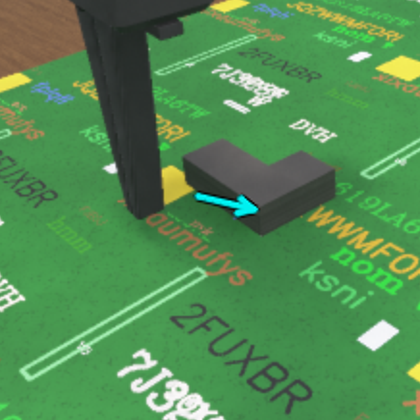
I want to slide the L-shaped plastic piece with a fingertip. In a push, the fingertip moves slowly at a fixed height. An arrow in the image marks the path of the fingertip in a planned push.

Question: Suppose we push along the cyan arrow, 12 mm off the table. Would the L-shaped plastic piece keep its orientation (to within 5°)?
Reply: No.
